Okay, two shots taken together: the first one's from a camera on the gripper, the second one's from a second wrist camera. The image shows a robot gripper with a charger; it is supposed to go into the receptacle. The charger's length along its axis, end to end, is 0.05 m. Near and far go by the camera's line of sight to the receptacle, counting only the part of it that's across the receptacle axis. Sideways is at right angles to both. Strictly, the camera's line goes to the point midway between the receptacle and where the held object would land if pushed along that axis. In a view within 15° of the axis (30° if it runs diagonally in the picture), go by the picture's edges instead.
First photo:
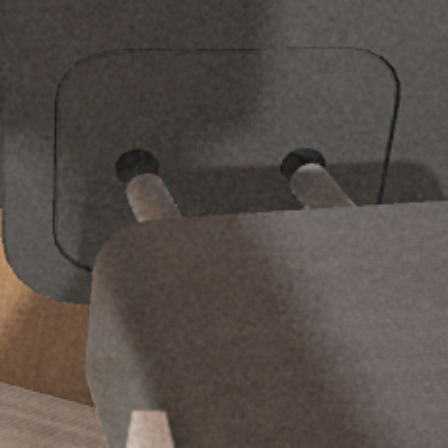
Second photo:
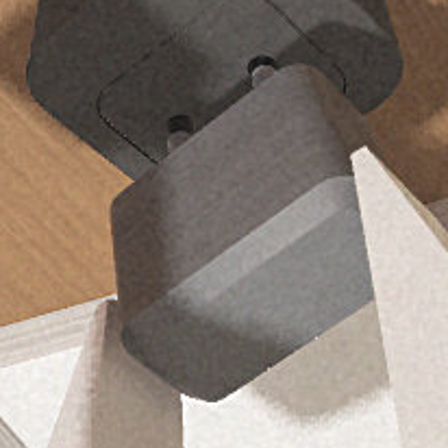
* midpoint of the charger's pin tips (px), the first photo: [225, 182]
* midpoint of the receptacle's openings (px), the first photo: [219, 167]
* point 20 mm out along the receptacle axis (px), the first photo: [269, 286]
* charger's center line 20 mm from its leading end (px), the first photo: [308, 308]
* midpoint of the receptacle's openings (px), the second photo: [220, 97]
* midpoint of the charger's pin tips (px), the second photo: [220, 107]
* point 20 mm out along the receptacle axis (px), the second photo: [224, 173]
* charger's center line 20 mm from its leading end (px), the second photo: [239, 176]
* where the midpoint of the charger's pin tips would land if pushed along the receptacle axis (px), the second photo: [220, 97]
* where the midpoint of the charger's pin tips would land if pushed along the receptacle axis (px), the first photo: [219, 167]
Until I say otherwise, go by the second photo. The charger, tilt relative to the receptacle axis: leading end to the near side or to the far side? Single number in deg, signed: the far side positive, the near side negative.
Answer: 5
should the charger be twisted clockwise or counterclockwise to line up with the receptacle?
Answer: counterclockwise
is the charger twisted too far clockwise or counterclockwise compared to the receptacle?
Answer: clockwise
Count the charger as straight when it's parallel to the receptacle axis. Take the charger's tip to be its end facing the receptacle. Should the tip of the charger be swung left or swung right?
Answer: It should be swung right.
